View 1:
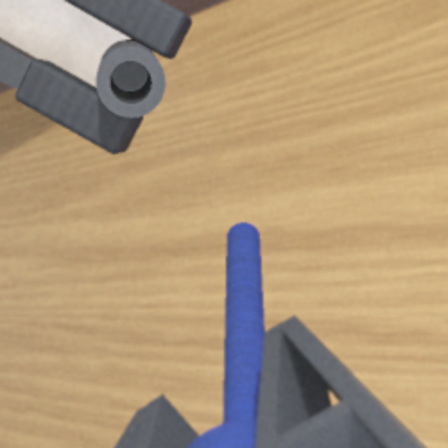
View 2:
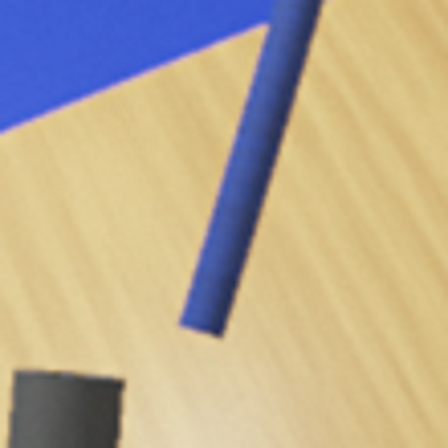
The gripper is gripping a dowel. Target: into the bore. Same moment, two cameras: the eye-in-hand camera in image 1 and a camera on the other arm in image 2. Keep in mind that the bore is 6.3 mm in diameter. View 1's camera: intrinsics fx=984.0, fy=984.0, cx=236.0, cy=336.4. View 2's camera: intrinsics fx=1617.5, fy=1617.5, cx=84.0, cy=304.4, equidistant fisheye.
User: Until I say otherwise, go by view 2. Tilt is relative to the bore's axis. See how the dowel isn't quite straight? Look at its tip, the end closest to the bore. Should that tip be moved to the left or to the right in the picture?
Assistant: Right
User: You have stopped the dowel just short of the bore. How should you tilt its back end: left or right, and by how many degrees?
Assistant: Left, 12.4°
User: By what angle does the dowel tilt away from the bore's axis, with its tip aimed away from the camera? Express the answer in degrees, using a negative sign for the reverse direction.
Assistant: 0.5
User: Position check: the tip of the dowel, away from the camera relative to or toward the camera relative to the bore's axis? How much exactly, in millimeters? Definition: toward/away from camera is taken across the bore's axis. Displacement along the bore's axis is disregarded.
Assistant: Away, 26 mm
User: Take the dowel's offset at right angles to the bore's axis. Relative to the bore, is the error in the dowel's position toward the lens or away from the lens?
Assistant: Away from the lens
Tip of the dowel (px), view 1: (243, 237)
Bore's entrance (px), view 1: (130, 82)
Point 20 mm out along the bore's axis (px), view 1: (132, 94)
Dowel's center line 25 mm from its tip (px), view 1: (244, 314)
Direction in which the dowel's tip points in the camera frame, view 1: [0.00, -0.49, 0.87]
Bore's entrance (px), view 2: (69, 373)
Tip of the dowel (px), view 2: (200, 333)
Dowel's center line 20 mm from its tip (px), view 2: (254, 153)
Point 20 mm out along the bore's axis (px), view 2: (86, 154)
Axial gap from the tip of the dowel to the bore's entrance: 4 mm
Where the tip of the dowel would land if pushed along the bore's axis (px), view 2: (197, 372)
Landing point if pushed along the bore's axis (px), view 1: (240, 231)
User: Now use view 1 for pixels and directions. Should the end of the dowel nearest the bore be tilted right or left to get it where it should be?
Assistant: left
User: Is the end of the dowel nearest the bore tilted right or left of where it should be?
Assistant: right
